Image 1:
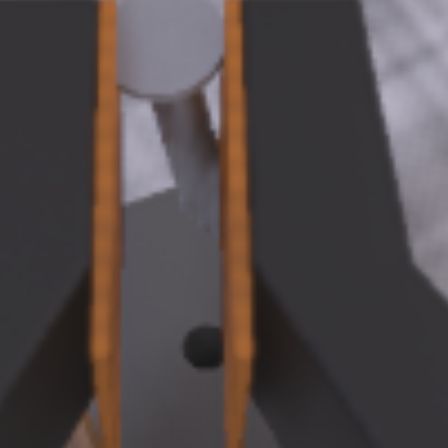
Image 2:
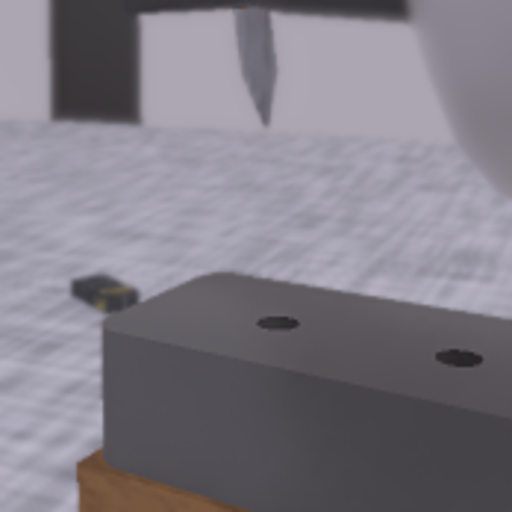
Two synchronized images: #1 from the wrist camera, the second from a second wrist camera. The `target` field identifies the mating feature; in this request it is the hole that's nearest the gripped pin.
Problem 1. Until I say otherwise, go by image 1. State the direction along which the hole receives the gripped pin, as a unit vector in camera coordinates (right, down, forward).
[0.02, 0.47, 0.88]
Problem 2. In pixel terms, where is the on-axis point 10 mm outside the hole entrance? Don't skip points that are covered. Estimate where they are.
(208, 307)
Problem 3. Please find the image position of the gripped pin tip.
(214, 232)
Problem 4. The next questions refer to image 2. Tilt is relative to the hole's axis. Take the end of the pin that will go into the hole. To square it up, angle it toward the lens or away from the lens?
Toward the lens
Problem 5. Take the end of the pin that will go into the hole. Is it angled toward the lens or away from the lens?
Away from the lens
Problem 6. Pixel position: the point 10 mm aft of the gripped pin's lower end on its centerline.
(255, 39)
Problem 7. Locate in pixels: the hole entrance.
(278, 323)
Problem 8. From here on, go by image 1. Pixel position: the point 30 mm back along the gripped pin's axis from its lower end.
(164, 45)
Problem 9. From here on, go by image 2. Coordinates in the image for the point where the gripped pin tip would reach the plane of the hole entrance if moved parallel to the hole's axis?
(267, 318)
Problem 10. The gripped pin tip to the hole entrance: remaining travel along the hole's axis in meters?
0.0220 m
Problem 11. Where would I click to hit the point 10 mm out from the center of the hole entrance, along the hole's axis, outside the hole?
(277, 235)
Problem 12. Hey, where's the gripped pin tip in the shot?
(266, 127)
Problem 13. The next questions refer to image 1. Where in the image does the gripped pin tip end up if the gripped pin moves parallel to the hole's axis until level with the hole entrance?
(208, 327)
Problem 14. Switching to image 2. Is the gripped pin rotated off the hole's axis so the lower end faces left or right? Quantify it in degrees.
Right, 6.9 degrees
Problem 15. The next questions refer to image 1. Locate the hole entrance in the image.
(206, 347)
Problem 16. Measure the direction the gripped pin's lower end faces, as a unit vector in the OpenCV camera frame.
[0.16, 0.47, 0.87]
